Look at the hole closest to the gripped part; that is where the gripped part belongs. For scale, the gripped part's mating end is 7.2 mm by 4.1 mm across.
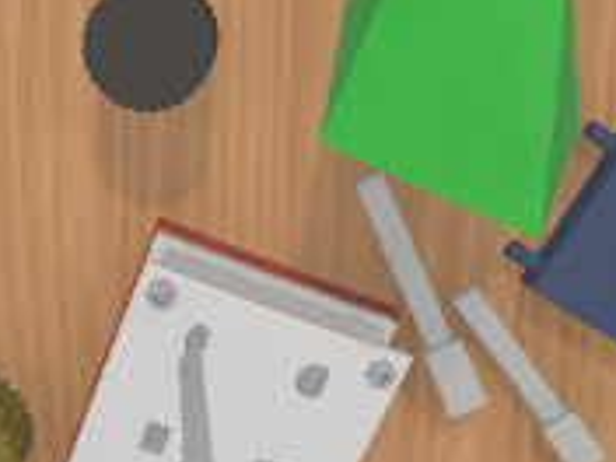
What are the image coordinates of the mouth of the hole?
x=196, y=339

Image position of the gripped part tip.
x=190, y=358

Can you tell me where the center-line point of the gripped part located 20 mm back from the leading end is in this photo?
x=193, y=404

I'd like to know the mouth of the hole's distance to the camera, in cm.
18.7 cm

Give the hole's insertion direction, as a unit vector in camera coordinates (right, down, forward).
[-0.09, -0.11, 0.99]

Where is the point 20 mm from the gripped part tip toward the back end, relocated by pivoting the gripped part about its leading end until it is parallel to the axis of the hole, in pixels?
x=183, y=403

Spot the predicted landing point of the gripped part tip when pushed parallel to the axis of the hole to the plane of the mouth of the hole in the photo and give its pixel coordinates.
x=192, y=344

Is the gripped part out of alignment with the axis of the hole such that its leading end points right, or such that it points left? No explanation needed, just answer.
left

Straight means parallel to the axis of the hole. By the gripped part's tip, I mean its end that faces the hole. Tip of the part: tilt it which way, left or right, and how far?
5° to the right

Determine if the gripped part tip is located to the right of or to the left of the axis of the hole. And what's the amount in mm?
1 mm left

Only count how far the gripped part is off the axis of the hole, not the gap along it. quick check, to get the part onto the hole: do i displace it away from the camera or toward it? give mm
toward the camera, 1 mm

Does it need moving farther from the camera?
No.

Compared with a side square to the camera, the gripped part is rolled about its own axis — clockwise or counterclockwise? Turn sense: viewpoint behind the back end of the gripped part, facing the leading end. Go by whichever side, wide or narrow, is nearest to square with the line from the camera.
clockwise

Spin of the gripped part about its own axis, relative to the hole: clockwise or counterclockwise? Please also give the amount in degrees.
Can't tell exactly from this view: probably between 28° clockwise and 0°. A closer look or another angle would help.
